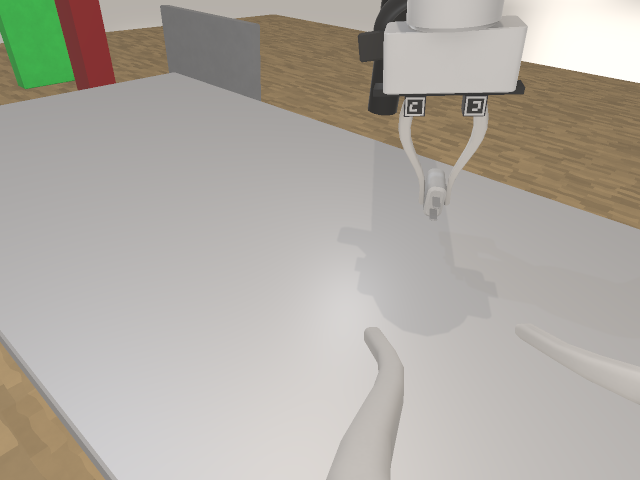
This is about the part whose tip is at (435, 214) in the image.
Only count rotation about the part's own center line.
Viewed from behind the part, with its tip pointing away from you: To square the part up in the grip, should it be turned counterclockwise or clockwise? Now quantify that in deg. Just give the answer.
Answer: Clockwise, 7°
